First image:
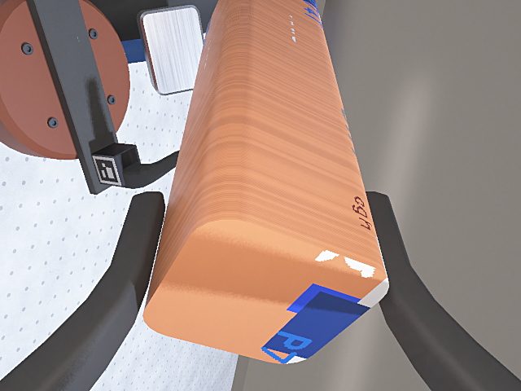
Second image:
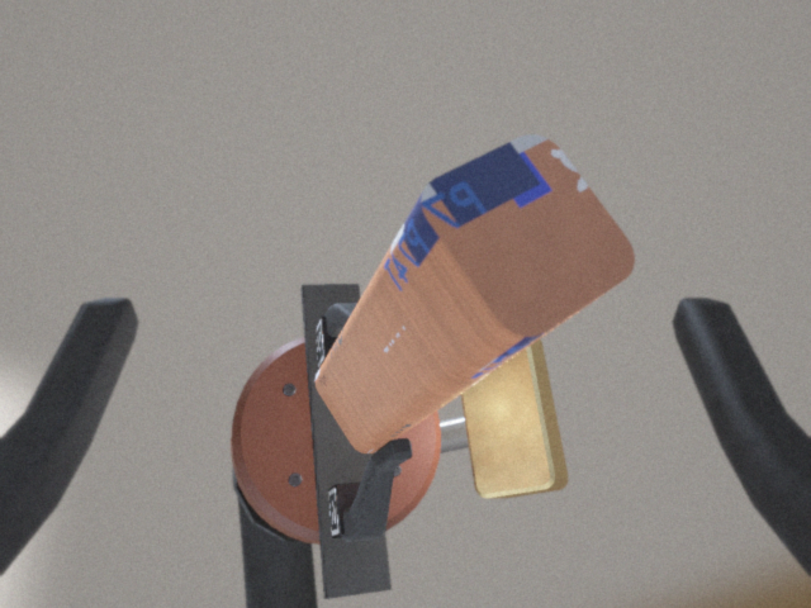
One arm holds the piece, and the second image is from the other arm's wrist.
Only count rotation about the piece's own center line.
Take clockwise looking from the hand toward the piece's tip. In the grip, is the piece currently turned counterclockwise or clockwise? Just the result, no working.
clockwise
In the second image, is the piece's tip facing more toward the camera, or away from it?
toward
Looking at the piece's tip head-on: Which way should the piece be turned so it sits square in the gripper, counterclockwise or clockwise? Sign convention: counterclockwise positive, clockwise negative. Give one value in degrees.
-28
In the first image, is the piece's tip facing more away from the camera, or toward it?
away
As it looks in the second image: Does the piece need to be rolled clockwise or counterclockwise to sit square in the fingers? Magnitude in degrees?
28 degrees clockwise
